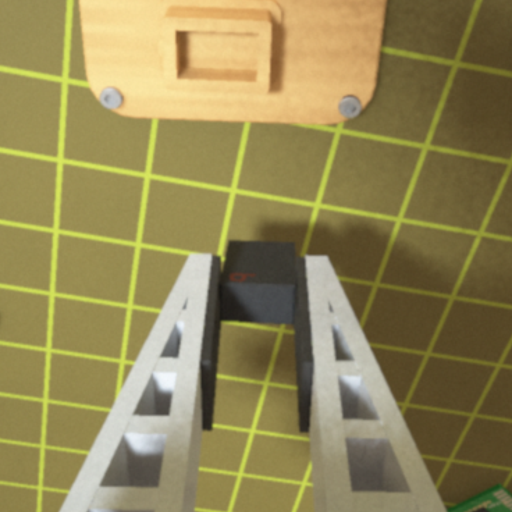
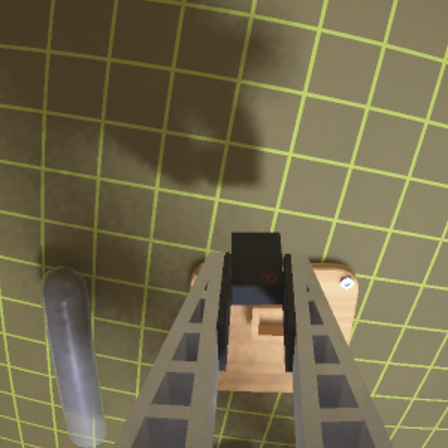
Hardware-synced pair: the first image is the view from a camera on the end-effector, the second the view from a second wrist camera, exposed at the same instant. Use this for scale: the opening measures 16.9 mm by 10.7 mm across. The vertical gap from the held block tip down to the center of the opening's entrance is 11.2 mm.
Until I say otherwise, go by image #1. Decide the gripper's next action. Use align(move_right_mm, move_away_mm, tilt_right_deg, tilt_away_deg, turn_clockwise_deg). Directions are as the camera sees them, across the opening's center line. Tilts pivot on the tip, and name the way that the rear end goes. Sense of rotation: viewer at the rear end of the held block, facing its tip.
align(-12.7, -42.6, 3, 13, 1)
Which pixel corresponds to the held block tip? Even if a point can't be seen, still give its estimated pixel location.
(261, 258)
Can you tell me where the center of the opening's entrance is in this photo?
(216, 56)
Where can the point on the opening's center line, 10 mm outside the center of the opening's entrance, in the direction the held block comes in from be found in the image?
(213, 75)
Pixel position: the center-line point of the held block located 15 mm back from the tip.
(258, 287)
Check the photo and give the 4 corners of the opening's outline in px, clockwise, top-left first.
(175, 30), (258, 33), (256, 82), (176, 79)
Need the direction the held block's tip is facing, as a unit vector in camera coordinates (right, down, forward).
[0.05, -0.32, 0.95]
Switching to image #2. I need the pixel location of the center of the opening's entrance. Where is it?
(281, 325)
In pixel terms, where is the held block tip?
(255, 241)
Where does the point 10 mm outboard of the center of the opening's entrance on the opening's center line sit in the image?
(282, 342)
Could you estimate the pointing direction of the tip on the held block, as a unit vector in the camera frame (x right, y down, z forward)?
[-0.02, -0.65, 0.76]
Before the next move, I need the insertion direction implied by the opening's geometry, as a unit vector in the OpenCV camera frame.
[0.01, -0.45, 0.89]
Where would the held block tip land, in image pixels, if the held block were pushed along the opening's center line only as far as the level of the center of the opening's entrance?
(256, 224)
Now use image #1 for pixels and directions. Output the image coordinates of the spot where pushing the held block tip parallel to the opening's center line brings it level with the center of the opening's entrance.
(262, 229)
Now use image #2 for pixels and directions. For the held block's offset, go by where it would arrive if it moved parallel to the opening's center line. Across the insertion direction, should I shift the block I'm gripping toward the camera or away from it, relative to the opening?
I should shift it away from the camera.
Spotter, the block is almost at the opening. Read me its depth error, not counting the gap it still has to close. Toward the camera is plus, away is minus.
+43.7 mm
